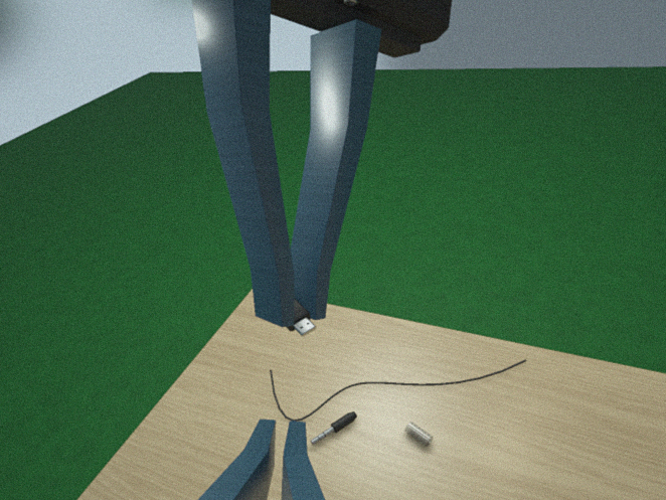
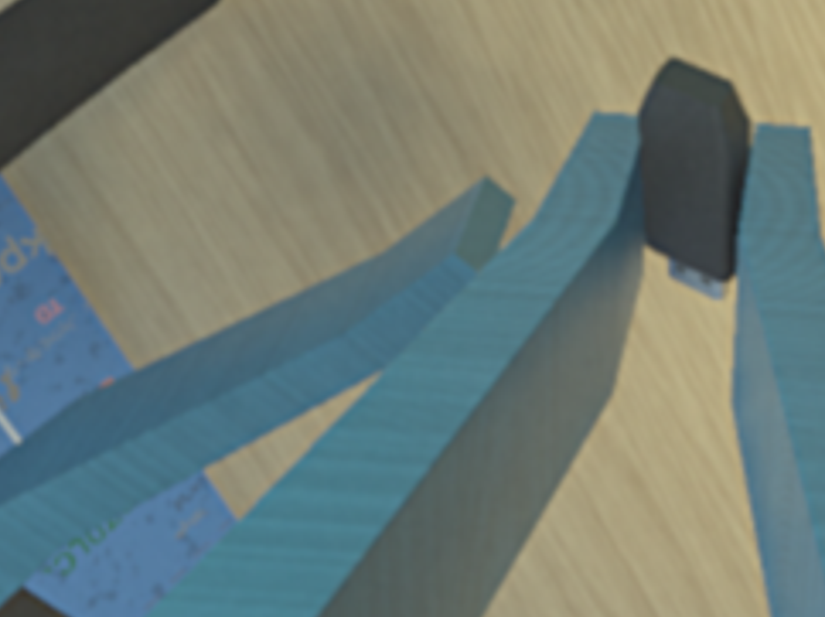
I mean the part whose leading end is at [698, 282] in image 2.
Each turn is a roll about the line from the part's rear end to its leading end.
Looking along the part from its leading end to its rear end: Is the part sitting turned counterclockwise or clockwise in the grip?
Counterclockwise
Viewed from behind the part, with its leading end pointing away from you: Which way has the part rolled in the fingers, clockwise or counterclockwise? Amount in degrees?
Clockwise, 24 deg
